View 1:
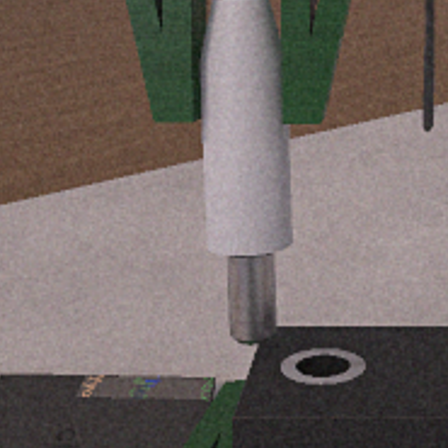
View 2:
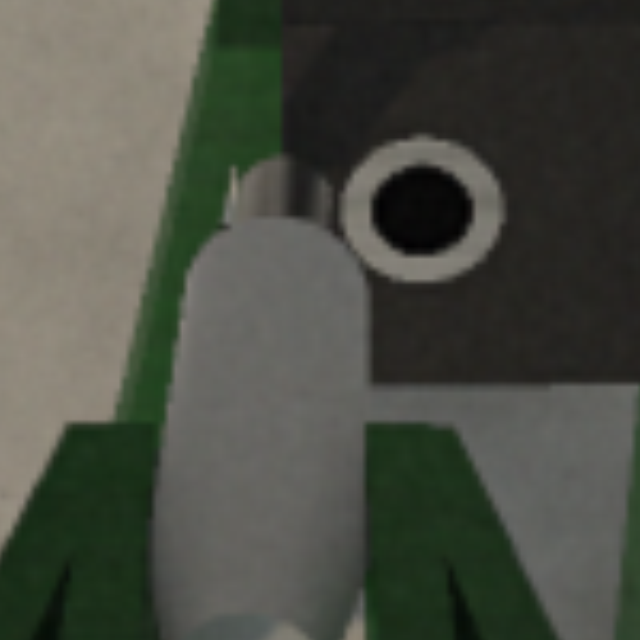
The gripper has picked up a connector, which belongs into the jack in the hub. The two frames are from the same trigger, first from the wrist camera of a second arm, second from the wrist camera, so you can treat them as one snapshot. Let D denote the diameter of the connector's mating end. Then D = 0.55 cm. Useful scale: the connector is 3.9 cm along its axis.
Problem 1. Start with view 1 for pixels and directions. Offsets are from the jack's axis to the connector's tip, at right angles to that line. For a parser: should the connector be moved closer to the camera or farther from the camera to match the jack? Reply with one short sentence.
It should be moved closer to the camera.
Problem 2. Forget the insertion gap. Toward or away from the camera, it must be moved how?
Toward the camera
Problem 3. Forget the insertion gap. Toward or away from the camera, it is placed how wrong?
Too far away from the camera
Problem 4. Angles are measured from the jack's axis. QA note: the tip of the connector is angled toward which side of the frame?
Right
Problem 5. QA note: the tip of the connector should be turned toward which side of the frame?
Left
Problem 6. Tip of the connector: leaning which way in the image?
Right
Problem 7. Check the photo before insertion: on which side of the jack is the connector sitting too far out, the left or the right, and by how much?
The left, 8 mm
